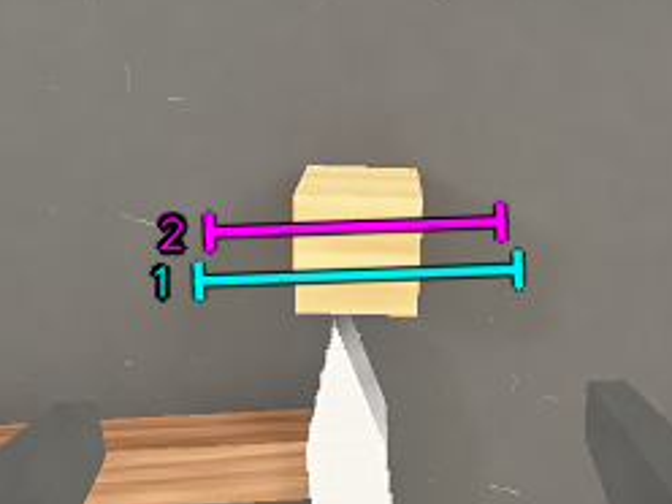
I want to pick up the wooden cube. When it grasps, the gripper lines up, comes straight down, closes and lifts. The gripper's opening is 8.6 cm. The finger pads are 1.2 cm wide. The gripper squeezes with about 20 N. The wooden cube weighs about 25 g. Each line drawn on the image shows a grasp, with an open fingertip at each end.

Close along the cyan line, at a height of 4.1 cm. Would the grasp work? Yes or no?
No
